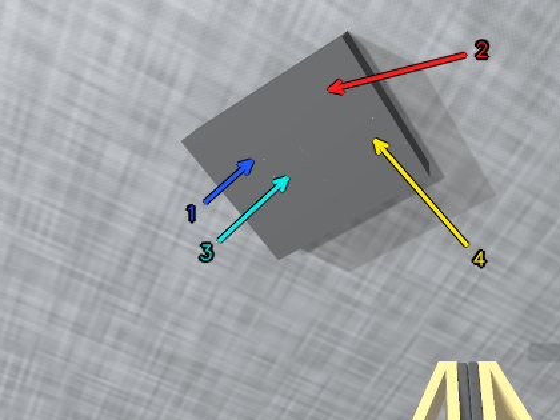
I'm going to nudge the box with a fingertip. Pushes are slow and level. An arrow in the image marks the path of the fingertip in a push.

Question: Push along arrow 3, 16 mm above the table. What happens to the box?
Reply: It slides along with almost no turn.
